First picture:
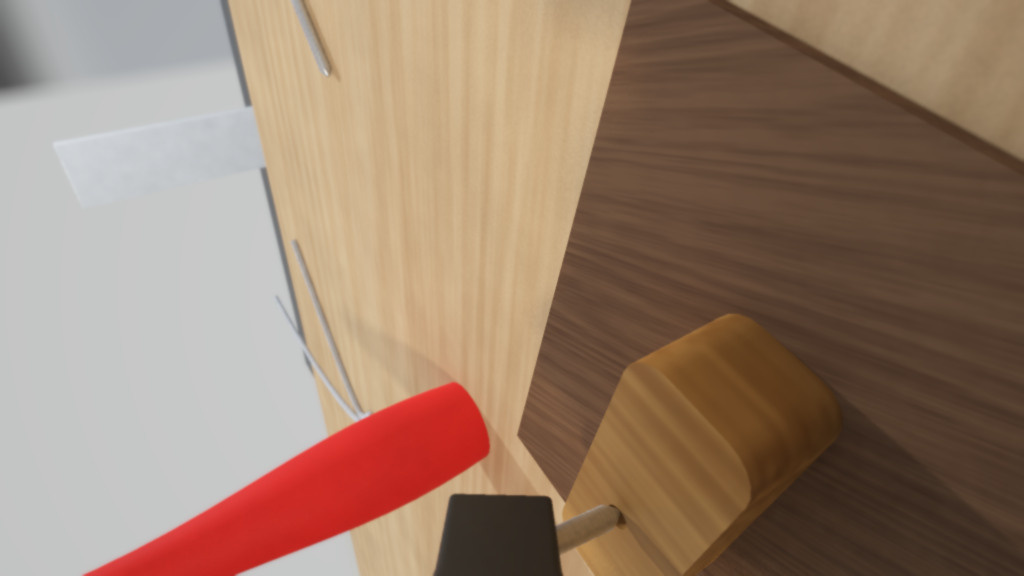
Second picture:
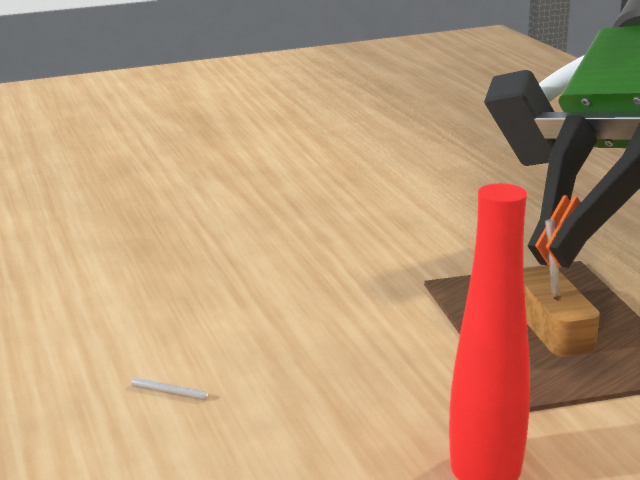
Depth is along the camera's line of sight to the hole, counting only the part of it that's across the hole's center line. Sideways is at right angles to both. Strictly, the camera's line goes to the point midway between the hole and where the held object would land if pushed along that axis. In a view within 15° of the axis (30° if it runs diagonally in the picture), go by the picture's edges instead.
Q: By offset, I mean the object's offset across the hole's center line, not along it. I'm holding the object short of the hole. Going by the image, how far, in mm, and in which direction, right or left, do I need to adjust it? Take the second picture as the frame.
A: 1.1 mm, right

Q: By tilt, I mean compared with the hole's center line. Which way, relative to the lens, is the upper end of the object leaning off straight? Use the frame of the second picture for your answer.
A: Away from the lens

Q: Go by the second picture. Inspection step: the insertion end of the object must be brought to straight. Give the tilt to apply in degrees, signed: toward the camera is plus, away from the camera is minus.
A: -10°

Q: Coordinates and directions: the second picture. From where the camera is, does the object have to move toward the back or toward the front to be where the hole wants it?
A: front

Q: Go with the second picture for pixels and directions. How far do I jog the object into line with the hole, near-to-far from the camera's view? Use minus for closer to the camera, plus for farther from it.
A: -1.5 mm

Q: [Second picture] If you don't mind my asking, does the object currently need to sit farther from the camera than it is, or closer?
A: closer

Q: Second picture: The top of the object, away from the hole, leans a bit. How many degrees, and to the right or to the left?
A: 9° to the left

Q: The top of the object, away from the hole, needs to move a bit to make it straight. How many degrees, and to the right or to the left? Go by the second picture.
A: 9° to the right

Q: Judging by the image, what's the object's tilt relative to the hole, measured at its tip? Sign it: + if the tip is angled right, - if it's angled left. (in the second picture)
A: 9°
